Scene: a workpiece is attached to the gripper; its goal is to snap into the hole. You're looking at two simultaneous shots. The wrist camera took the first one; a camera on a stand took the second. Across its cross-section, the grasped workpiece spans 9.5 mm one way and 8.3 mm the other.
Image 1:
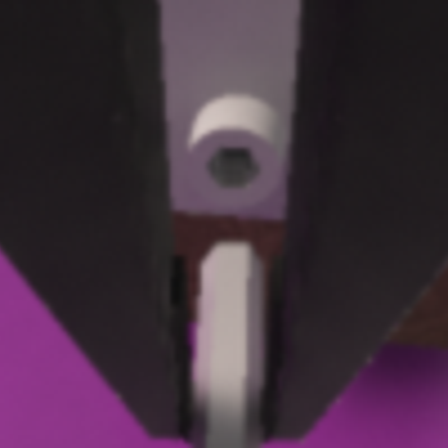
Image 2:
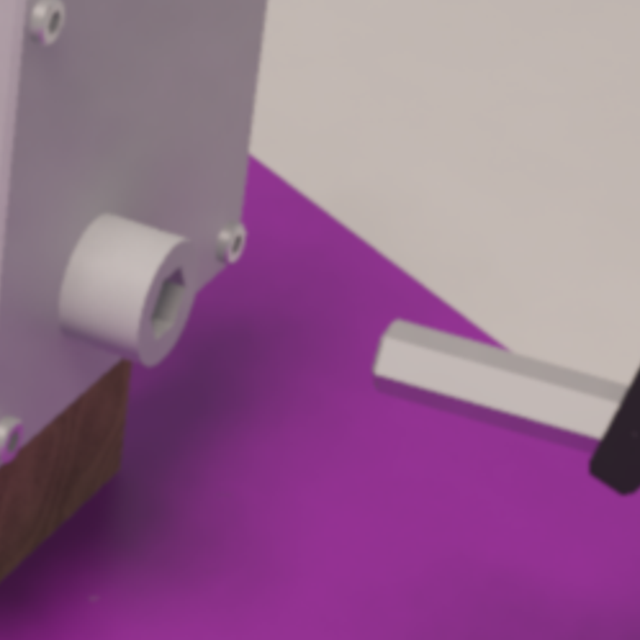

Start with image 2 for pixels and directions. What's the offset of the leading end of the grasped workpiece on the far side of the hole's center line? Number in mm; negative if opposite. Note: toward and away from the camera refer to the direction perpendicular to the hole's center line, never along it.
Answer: 1.9

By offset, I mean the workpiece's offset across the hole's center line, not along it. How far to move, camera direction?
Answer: 1.9 mm toward the camera.

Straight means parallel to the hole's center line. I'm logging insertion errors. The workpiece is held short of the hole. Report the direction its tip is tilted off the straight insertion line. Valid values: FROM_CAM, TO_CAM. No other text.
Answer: TO_CAM

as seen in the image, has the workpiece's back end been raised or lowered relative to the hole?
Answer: it's been raised.

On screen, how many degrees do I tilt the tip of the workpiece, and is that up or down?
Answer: 2°, up

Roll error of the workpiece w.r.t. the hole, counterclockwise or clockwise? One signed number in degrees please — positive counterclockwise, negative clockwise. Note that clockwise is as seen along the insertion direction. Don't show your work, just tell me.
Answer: 2

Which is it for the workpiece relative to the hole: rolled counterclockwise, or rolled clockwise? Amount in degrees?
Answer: 2° counterclockwise
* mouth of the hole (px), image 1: (233, 168)
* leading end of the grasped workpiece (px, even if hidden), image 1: (232, 262)
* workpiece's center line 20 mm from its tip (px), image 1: (229, 346)
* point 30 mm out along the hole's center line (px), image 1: (213, 269)
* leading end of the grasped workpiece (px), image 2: (383, 354)
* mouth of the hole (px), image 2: (168, 302)
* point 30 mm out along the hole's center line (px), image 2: (380, 374)
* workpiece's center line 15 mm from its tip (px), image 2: (496, 387)
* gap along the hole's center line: 29.0 mm
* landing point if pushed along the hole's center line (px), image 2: (179, 286)
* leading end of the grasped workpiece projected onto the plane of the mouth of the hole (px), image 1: (249, 164)
